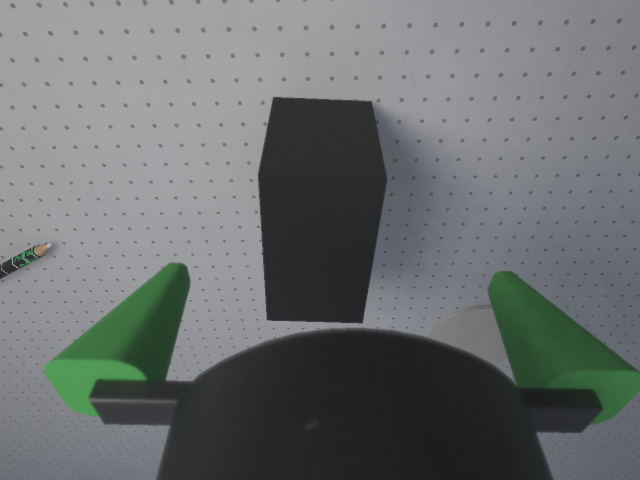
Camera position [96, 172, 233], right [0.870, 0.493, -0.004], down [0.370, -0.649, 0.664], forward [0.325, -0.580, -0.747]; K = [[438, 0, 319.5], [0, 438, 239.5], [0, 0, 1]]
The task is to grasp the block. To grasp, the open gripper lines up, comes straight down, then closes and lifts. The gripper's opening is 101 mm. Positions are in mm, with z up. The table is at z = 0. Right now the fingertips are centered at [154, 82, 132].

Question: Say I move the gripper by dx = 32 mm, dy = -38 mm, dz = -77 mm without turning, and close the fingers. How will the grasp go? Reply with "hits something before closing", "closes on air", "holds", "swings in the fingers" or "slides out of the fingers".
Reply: holds
